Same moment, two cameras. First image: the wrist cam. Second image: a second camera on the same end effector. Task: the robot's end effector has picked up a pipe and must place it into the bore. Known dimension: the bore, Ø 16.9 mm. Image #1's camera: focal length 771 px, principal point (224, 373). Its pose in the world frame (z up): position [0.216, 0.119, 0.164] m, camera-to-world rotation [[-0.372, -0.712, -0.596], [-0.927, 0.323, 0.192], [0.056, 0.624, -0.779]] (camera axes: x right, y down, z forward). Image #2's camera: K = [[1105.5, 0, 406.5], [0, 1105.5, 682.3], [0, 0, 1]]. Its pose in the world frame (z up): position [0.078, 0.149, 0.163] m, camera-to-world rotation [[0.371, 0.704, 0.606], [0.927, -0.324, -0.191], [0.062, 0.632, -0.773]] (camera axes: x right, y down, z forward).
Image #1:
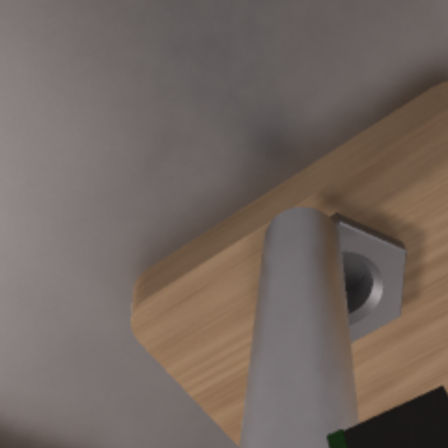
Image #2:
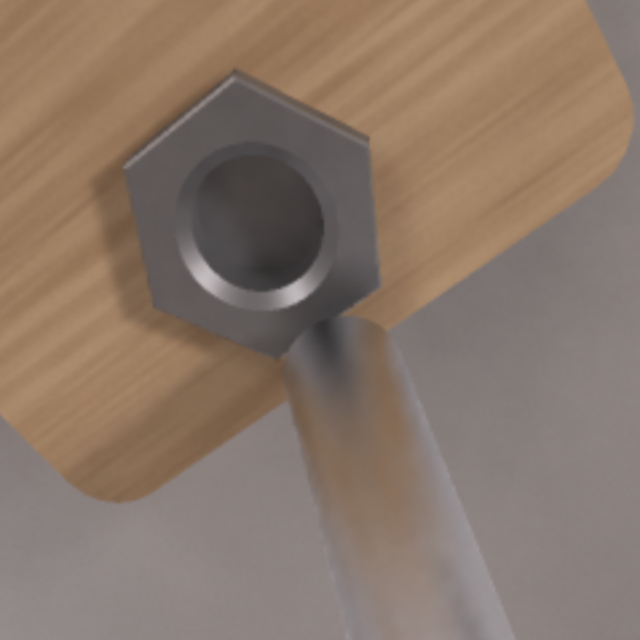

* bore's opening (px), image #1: (337, 291)
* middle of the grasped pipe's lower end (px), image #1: (301, 243)
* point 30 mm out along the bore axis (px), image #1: (363, 374)
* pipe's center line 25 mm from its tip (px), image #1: (301, 298)
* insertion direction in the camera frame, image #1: [-0.06, -0.62, 0.78]
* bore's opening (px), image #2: (257, 230)
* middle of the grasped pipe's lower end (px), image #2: (342, 372)
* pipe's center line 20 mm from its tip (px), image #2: (370, 457)
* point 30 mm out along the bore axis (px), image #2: (244, 320)
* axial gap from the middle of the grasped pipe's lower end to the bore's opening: 7 mm
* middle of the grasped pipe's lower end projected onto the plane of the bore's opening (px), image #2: (342, 352)
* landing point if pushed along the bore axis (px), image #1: (297, 228)

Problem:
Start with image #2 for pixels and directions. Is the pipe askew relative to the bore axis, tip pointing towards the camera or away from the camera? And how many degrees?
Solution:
6° towards

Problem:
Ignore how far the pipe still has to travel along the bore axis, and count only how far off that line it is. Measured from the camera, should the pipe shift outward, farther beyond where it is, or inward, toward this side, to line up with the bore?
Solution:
Inward

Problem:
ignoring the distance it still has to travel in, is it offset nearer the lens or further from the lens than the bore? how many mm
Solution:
further from the lens, 15 mm

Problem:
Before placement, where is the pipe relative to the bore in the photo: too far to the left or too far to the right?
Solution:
It's too far to the right.

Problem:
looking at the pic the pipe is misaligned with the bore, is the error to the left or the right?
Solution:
to the right

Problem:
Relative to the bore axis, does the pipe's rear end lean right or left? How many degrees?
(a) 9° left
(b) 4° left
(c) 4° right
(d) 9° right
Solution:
d

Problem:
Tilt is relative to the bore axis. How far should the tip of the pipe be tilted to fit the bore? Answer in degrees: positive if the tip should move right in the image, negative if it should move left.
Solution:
+9°

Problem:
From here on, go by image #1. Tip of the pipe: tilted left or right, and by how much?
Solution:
Right by 6°
